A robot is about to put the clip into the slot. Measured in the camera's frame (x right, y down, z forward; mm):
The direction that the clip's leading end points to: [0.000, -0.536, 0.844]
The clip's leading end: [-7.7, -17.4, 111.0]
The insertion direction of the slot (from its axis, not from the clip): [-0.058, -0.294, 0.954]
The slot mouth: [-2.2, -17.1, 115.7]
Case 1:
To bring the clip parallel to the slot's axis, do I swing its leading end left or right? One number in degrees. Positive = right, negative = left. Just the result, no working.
-3
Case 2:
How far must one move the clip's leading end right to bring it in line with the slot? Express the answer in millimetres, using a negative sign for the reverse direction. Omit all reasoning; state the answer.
5.7
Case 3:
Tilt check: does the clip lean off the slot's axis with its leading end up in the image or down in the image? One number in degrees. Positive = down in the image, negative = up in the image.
-15
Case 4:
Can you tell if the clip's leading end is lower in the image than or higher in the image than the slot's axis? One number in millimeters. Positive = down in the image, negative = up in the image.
-1.7
